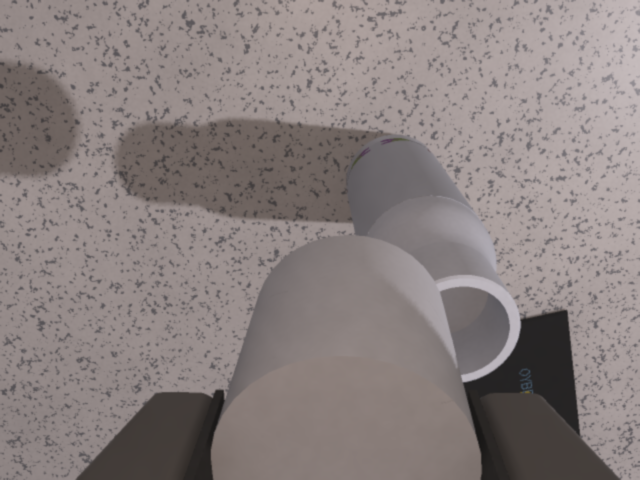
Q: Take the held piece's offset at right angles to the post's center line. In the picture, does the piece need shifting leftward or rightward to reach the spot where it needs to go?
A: It needs shifting rightward.

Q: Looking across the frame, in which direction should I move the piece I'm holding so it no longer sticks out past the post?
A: To the right.

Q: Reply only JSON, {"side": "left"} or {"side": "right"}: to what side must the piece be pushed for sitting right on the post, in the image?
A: {"side": "right"}

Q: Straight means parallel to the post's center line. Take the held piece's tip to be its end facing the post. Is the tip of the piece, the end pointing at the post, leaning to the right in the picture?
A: Yes

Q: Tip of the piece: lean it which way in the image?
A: Left

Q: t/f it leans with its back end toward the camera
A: true

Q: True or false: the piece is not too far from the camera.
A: True
